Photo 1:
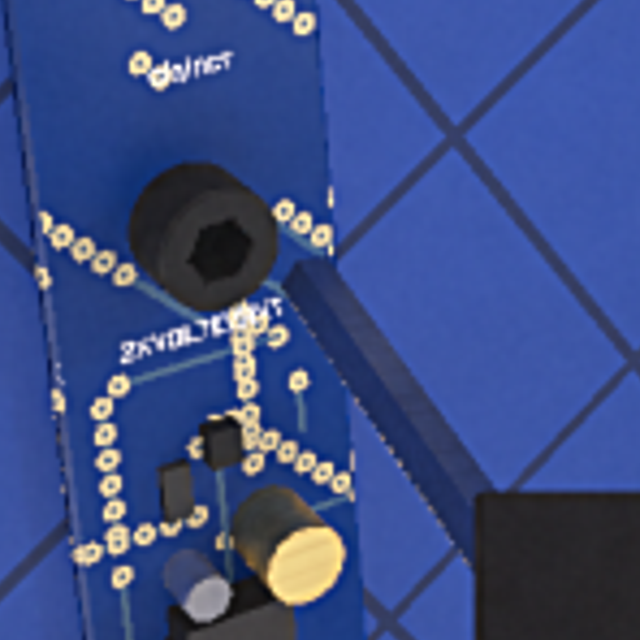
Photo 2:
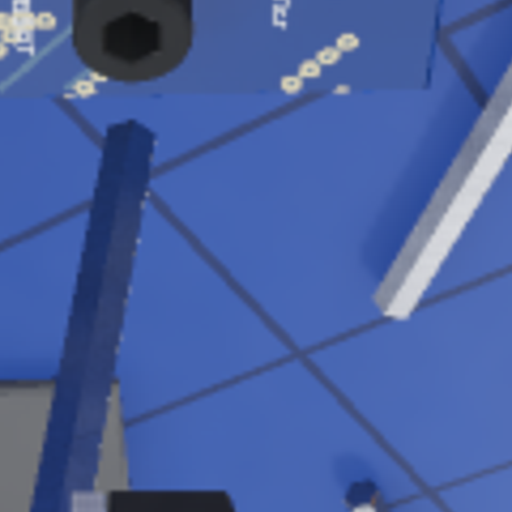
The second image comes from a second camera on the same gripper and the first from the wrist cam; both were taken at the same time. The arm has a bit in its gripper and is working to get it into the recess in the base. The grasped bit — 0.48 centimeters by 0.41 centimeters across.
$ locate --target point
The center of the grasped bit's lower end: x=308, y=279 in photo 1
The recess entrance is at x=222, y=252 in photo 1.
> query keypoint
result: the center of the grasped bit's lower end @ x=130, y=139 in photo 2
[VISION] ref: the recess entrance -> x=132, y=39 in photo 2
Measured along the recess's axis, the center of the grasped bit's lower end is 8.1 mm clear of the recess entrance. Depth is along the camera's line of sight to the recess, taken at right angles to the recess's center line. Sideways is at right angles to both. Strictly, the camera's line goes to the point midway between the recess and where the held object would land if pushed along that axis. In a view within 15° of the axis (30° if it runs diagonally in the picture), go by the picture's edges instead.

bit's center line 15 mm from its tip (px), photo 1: x=382, y=386
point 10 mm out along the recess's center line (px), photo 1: x=276, y=300
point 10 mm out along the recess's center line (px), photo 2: x=131, y=124
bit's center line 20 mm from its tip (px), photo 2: x=99, y=305
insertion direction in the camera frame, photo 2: [0.02, -0.87, 0.50]
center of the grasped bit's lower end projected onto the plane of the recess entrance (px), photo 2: x=131, y=71
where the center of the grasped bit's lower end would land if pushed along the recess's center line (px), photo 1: x=263, y=242
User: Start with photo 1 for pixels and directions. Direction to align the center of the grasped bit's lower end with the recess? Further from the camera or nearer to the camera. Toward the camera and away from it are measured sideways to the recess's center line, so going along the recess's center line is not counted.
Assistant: nearer
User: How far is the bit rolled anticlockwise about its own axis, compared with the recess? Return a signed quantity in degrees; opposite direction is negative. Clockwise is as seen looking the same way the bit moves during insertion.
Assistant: -7
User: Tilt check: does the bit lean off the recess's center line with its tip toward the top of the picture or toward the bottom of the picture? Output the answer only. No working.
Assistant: up
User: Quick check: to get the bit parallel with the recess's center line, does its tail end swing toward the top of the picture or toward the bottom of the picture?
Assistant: up
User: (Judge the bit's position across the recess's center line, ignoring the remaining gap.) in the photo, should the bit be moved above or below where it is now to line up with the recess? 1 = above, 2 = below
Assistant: 2
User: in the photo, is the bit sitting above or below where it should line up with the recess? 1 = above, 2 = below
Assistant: 1
